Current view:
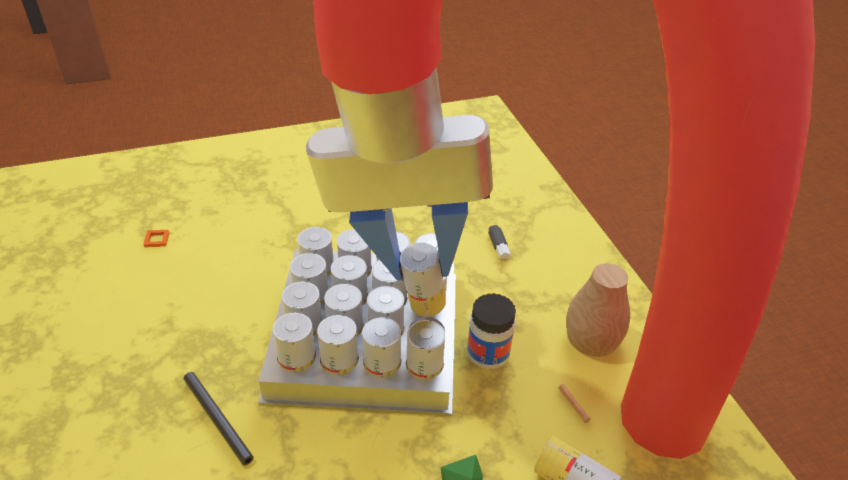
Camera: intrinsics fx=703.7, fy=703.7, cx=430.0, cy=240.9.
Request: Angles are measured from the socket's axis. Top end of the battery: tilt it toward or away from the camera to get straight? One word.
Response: away
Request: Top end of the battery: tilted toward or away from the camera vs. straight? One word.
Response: toward
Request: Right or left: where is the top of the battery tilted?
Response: left
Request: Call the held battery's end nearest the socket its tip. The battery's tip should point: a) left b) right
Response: a
